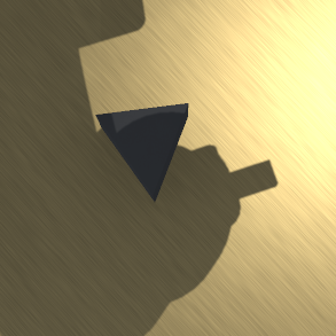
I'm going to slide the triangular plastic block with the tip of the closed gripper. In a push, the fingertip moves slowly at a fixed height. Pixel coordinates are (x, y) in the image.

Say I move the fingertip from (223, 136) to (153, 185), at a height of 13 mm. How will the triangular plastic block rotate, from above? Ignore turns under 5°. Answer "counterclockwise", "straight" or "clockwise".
clockwise
